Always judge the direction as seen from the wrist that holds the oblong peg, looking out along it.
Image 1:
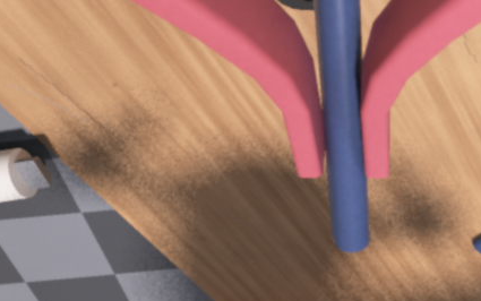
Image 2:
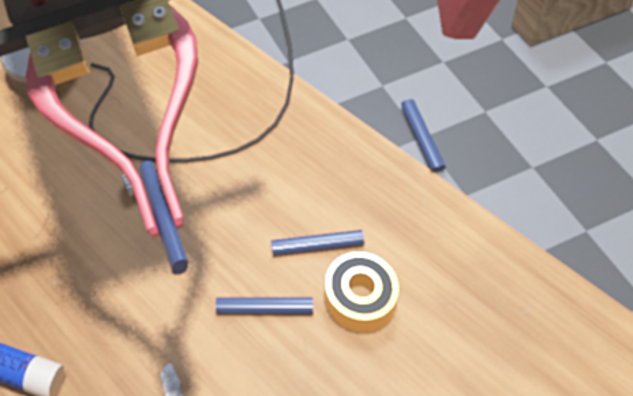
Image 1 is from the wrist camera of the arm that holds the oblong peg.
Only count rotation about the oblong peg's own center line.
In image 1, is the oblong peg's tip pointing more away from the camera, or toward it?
away

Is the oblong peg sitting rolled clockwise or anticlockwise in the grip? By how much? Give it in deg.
anticlockwise, 19 degrees

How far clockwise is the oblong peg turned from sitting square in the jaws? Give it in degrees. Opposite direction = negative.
-19
